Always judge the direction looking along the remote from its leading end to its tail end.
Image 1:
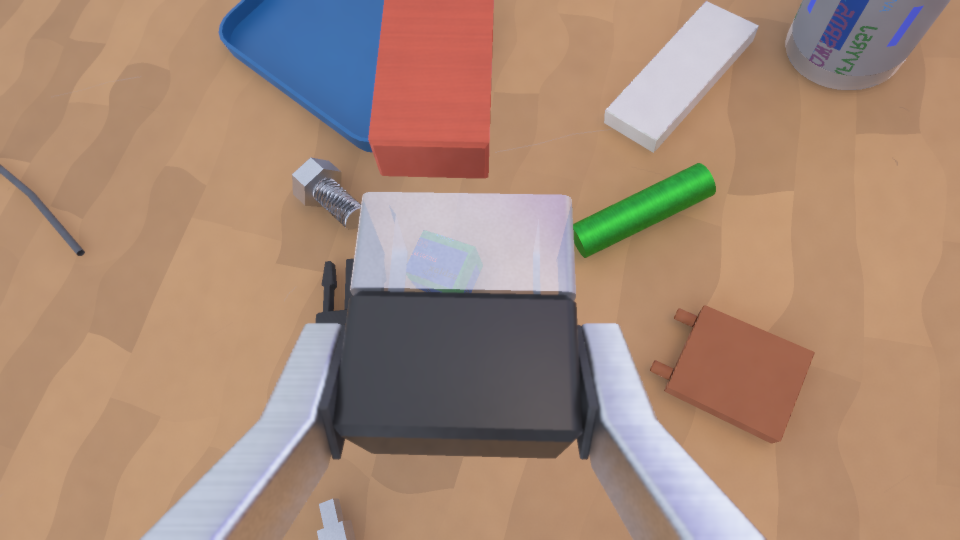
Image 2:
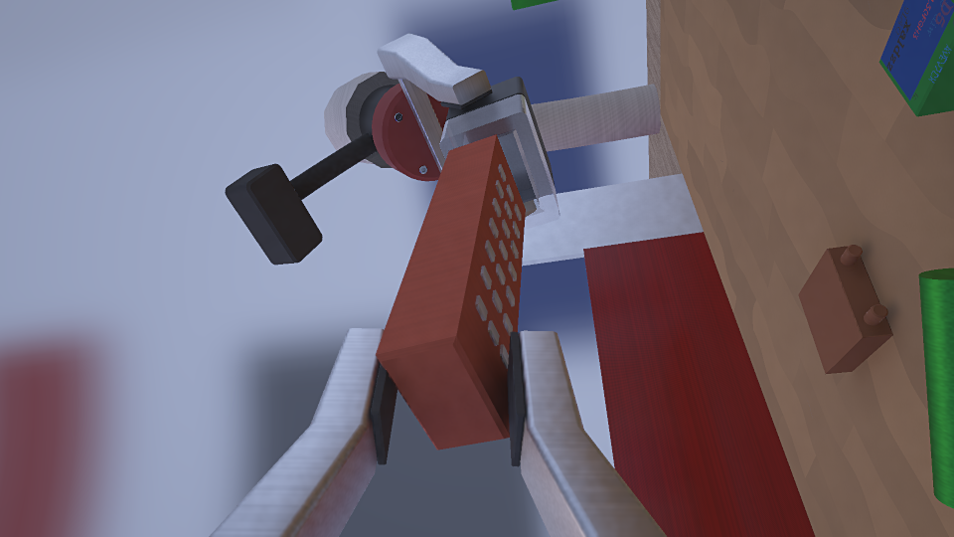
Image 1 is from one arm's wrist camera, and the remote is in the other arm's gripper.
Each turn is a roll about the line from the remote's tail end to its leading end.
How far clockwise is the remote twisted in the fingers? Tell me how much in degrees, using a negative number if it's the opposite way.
+23
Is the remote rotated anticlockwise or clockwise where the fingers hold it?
Clockwise
